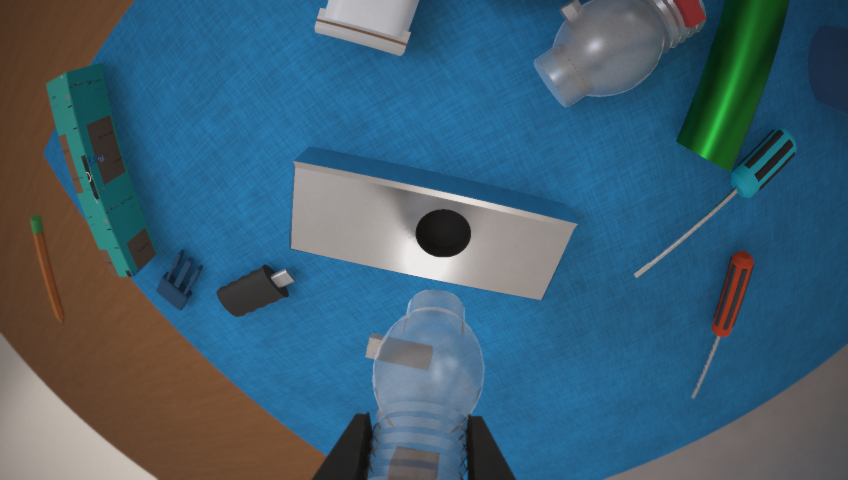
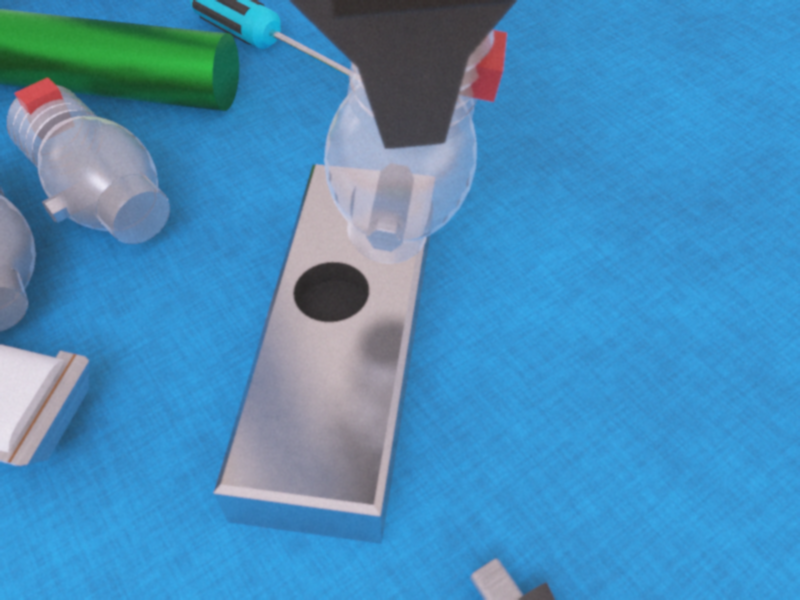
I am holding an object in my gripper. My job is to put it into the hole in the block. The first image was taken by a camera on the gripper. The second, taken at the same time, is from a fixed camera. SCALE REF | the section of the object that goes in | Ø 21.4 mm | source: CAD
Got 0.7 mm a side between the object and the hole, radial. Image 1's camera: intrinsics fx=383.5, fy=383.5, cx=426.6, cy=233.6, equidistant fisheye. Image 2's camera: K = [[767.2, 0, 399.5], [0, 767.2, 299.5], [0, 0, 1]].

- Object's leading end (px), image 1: (436, 308)
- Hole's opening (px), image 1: (443, 234)
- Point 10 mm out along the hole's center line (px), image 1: (443, 247)
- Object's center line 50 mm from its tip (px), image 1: (421, 430)
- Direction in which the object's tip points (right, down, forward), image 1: [0.11, -0.60, 0.80]
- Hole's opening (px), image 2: (331, 291)
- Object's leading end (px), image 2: (386, 233)
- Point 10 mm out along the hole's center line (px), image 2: (328, 270)
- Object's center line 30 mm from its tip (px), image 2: (401, 154)
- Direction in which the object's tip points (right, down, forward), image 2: [-0.13, 0.55, 0.82]
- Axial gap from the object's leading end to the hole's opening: 26.7 mm
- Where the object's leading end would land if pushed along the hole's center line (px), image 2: (388, 292)
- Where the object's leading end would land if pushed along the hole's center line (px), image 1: (438, 268)

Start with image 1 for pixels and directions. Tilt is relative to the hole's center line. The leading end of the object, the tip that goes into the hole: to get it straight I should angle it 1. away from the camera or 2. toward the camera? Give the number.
1

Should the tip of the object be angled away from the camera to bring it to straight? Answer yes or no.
yes

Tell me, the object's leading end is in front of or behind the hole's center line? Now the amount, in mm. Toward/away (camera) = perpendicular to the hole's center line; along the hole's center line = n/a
Behind, 16.8 mm

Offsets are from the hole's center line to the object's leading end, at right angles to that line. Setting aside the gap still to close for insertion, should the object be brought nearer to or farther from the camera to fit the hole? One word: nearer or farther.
nearer

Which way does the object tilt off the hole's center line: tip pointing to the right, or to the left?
Right
